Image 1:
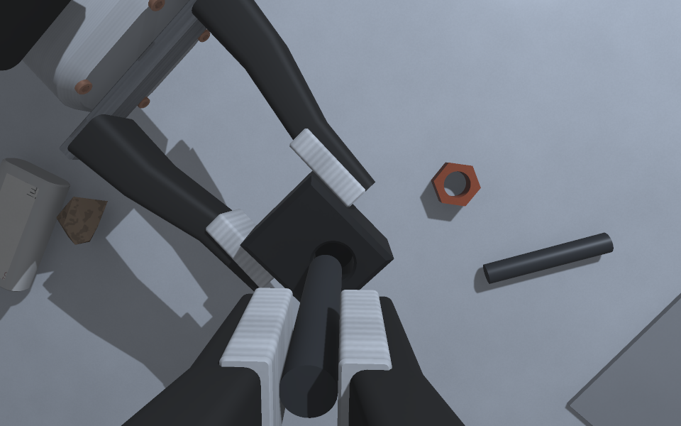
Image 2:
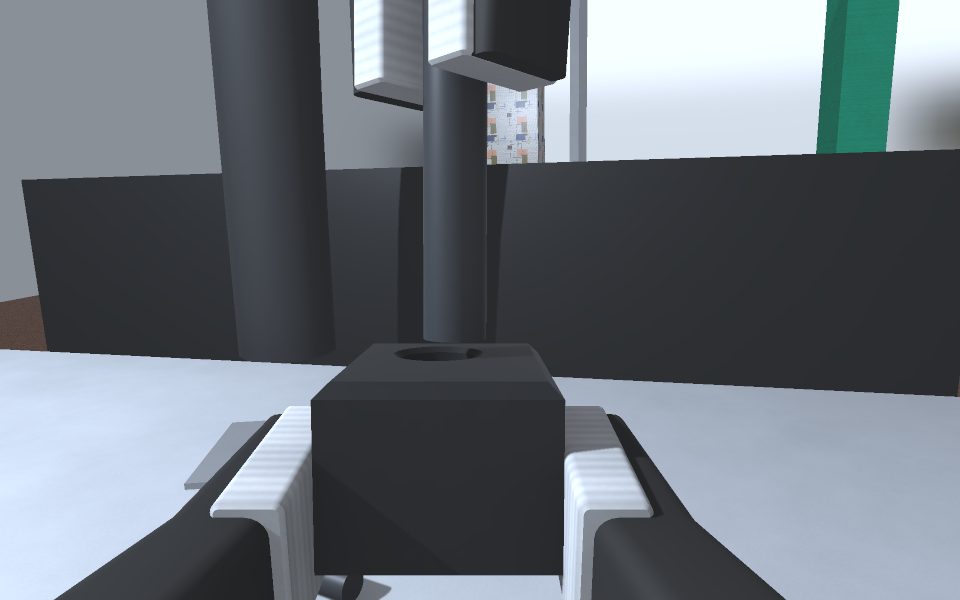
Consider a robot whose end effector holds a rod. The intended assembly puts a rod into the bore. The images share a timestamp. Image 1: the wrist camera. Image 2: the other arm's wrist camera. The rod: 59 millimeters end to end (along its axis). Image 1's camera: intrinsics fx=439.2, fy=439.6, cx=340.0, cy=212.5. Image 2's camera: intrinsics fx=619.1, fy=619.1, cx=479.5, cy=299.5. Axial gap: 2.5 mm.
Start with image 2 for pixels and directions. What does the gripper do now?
Move the rod 2.5 mm left. Then slide it straight in.
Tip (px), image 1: (325, 270)
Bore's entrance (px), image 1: (333, 263)
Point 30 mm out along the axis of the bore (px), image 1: (329, 305)
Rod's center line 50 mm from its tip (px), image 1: (312, 363)
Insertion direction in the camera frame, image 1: [0.01, -0.21, 0.98]
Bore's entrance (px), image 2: (438, 353)
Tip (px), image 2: (454, 338)
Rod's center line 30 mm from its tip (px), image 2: (455, 143)
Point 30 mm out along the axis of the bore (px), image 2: (437, 160)
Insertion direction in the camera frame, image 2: [0.00, 1.00, 0.08]
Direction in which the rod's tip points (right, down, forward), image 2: [0.00, 1.00, 0.08]
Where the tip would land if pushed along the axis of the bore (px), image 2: (454, 353)
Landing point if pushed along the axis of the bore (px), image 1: (325, 267)

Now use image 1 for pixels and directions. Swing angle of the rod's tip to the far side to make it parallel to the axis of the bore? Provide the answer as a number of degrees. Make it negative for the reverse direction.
0

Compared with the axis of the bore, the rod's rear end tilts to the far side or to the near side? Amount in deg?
0°
